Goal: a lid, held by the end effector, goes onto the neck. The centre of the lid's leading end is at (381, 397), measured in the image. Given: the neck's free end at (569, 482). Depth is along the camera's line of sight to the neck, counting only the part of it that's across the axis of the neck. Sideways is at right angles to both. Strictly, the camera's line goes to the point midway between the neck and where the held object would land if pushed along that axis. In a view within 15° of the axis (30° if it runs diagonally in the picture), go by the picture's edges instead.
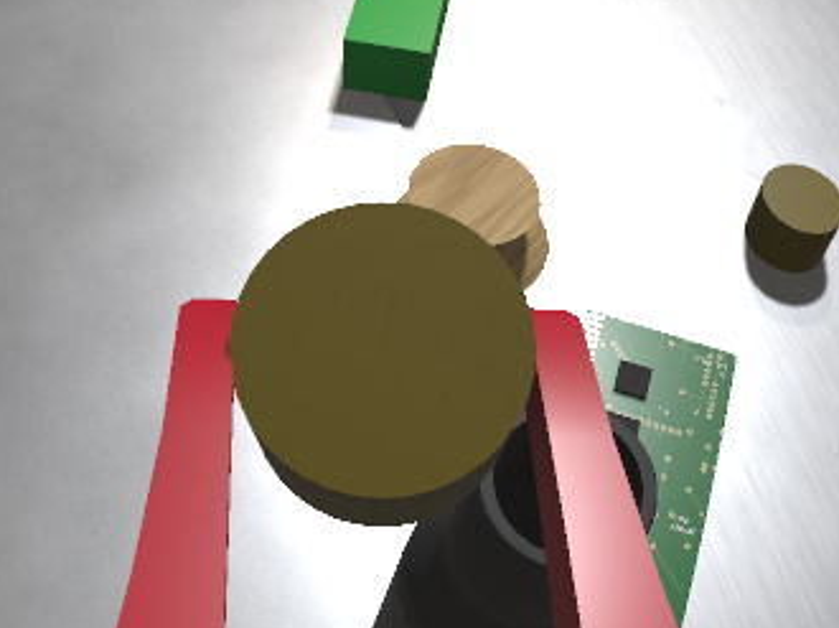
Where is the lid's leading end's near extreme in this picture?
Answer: (326, 515)
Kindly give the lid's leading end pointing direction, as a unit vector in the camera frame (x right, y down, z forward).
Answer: [0.11, 0.23, 0.97]
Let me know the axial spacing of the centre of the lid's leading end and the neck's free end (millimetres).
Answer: 7 mm
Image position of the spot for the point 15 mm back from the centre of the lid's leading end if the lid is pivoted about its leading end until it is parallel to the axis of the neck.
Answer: (403, 306)
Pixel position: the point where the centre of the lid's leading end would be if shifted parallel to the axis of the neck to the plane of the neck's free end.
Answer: (373, 430)
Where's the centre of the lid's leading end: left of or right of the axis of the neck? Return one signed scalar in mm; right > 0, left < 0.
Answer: -18
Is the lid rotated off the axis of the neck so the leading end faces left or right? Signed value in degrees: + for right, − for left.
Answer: 0
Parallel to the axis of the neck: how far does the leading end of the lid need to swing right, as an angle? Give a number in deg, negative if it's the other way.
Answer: 0
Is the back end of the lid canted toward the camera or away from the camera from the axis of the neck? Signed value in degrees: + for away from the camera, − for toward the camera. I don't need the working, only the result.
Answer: -14
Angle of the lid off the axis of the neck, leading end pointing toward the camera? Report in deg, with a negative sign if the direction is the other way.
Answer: -14
